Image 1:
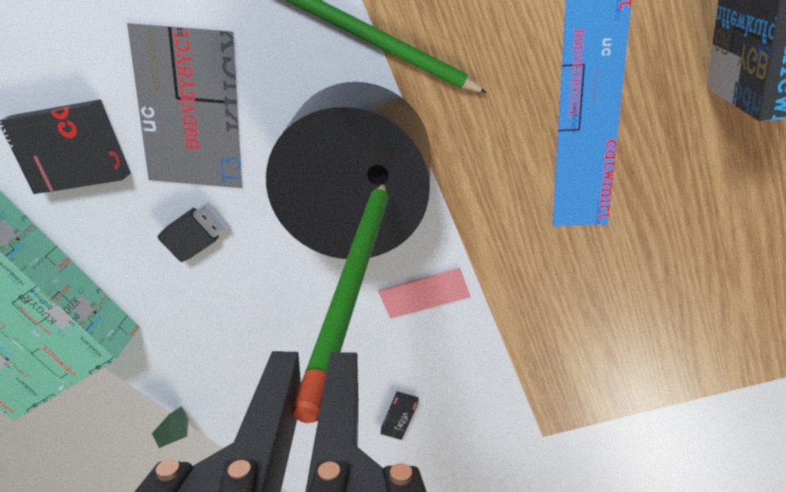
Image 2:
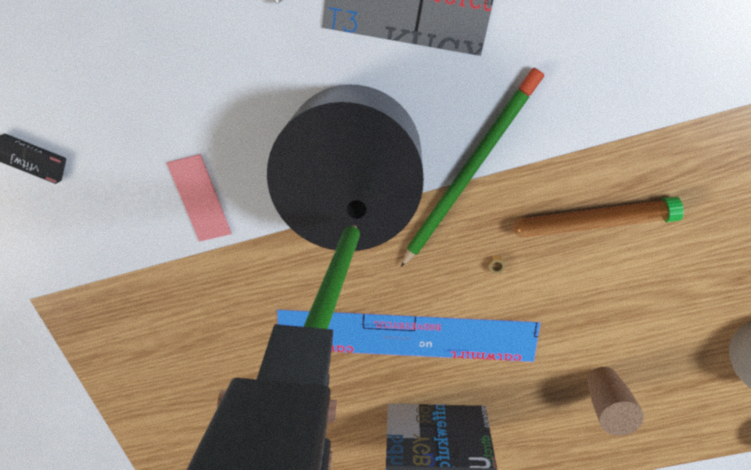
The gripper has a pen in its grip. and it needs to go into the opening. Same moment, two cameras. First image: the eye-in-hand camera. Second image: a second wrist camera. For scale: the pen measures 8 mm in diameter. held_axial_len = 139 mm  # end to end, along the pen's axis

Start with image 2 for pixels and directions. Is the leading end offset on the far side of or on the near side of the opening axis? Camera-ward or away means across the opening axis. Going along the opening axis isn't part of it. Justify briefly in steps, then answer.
Image 2: leading end at (354, 225), opening at (356, 209)
Image 1: leading end at (383, 184), opening at (377, 175)
Let g be the gap along the axis, d the offset away from image 2's camera, and s the offset to the right in image 2
s ≈ 0.7 mm
In image 2 it looks 7.8 mm out along the axis: 0.38 g + 0.92 d = 7.8
In image 1 it looks 3.4 mm out along the axis: 0.39 g - 0.11 d - 0.92 s = 3.4
Solving: g = 11.4 mm, d = 3.8 mm
Final answer: far side

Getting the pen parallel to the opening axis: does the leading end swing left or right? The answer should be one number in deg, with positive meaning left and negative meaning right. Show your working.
Leading end at (354, 225)
50 mm back along its center line: (339, 264)
If it were straight, that would be at (345, 272)
The difference has a component of 7.0 px left
At about 2.4 px/mm, that's 7.0 / 2.4 = 2.9 mm
Its rear end leans asin(2.9 / 50) = 3° that way, so its leading end points right
Final answer: 3

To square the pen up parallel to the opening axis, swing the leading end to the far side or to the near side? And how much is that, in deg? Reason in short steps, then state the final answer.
If it were straight, the pen would be seen about 24° from end-on
It's seen about 20° from end-on
Its rear end leans 24 - 20 = 4° to the near side, so its leading end points to the far side
Final answer: 4° to the near side
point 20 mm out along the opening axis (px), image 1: (373, 192)
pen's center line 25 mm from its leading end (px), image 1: (374, 210)
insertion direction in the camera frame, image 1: [0.06, -0.47, 0.88]
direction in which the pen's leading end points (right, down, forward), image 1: [0.13, -0.51, 0.85]
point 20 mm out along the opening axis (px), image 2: (353, 225)
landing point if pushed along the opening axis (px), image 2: (356, 216)
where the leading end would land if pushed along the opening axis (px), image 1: (385, 174)

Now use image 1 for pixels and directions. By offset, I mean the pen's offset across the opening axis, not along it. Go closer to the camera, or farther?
Farther.

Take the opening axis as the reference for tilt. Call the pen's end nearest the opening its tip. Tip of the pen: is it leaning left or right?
Right.

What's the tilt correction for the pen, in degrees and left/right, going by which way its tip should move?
3° left
